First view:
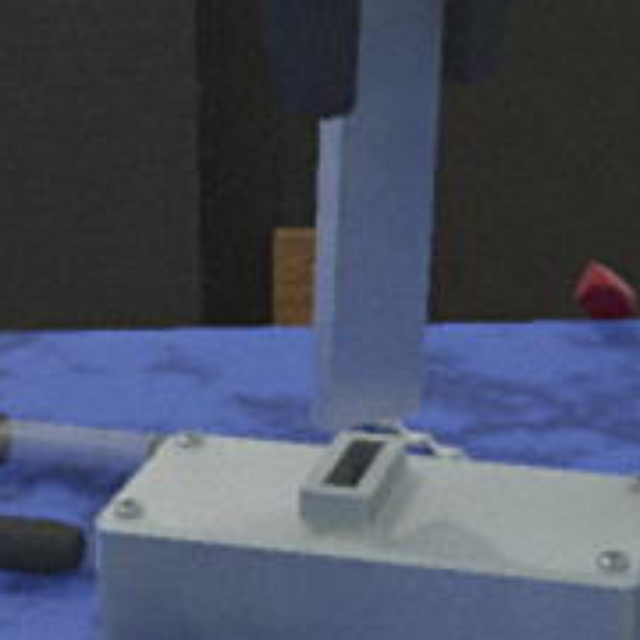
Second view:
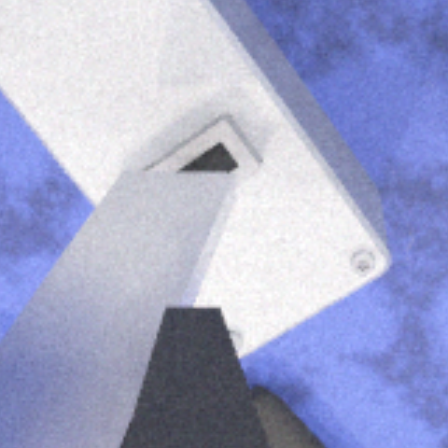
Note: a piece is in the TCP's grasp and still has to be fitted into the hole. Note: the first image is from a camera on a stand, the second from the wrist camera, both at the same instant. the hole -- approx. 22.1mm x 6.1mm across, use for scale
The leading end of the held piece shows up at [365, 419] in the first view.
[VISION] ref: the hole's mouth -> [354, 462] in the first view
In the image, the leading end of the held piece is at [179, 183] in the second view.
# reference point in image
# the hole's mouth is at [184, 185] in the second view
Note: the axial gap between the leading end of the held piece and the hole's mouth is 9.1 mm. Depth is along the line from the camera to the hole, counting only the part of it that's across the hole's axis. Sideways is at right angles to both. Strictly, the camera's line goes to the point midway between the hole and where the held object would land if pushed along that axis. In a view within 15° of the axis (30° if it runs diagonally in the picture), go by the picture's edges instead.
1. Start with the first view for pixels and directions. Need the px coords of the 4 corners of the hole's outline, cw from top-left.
[353, 438], [386, 441], [355, 488], [320, 484]
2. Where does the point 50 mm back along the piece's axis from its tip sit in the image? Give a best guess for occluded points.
[379, 121]
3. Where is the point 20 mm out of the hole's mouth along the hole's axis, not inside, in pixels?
[355, 352]
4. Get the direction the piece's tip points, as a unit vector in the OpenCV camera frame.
[-0.02, 0.93, 0.37]
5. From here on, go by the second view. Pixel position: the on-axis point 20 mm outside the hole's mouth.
[168, 224]
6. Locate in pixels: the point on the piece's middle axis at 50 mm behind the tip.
[100, 324]
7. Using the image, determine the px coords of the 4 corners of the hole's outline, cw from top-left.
[130, 203], [220, 141], [239, 166], [149, 227]
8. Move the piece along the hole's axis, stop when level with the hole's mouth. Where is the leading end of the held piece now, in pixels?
[186, 167]
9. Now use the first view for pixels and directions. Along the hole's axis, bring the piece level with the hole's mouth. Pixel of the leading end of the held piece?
[365, 469]
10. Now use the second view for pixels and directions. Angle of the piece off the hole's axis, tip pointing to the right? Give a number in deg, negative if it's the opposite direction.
3
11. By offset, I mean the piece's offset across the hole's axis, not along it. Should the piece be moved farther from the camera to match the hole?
Yes
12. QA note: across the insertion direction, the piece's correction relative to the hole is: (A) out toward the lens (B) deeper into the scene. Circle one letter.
B
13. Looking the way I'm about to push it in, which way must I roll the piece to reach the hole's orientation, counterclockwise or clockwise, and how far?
Counterclockwise, 35°.
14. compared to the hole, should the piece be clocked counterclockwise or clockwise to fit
counterclockwise
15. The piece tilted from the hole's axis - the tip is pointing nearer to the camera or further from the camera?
nearer
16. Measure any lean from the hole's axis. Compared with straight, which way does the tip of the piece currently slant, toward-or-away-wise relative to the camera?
Toward the camera
